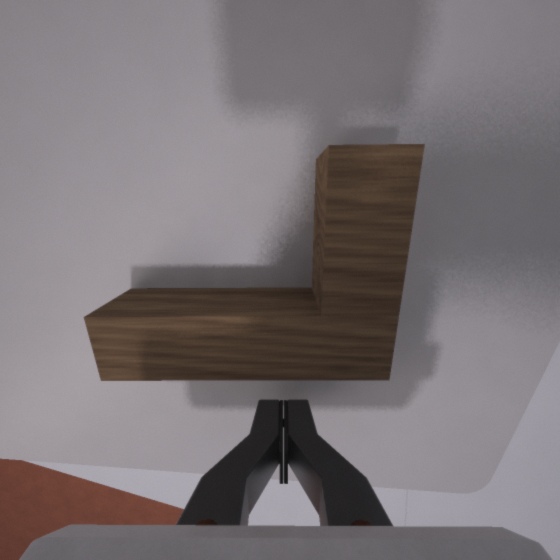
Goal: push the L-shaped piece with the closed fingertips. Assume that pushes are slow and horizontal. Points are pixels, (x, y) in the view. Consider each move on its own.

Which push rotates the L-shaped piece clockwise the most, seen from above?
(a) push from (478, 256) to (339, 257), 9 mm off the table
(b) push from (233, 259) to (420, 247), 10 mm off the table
(b)
